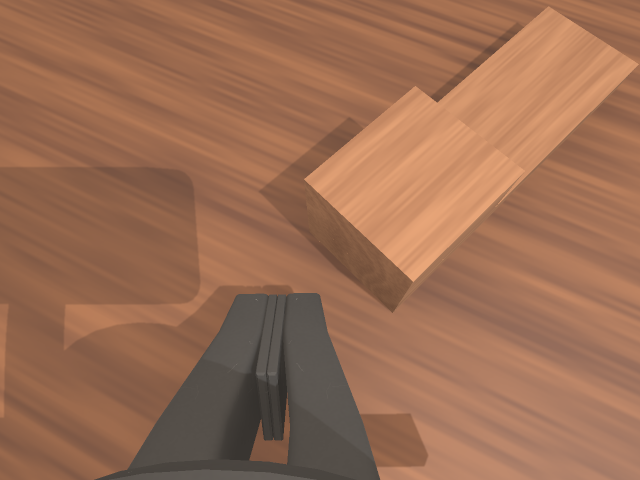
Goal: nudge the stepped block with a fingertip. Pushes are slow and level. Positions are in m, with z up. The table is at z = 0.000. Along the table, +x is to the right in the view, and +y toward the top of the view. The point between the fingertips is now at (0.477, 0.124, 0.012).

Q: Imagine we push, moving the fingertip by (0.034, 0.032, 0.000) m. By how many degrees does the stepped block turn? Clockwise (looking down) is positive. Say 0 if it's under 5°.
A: 0
